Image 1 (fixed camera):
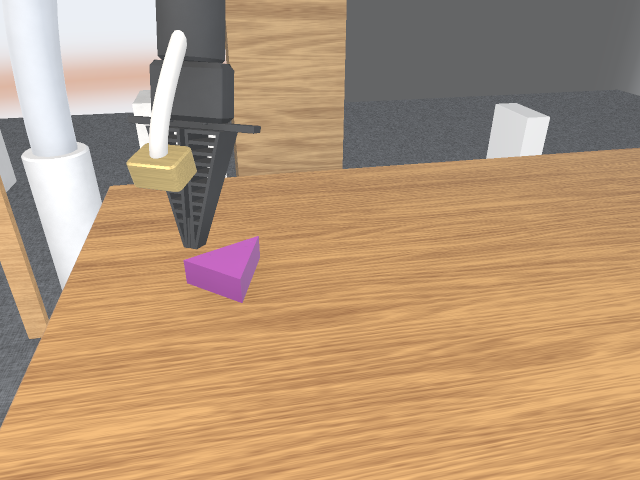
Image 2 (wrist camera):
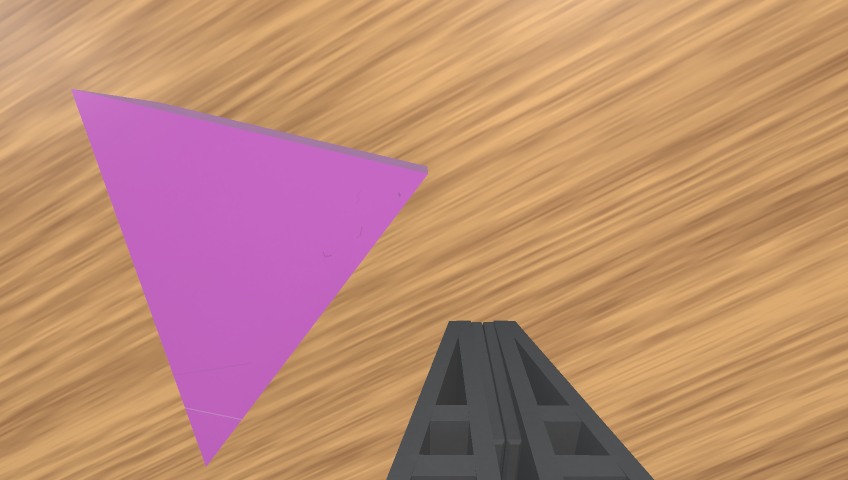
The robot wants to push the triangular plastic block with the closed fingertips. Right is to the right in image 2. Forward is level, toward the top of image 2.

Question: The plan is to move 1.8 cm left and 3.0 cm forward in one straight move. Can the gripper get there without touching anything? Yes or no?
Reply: No

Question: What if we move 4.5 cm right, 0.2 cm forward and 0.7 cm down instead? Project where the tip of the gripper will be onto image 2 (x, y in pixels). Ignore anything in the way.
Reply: [666, 330]

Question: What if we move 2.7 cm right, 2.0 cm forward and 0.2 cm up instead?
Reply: [618, 270]

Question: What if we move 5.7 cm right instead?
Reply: [741, 354]

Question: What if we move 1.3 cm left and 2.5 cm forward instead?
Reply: [417, 241]
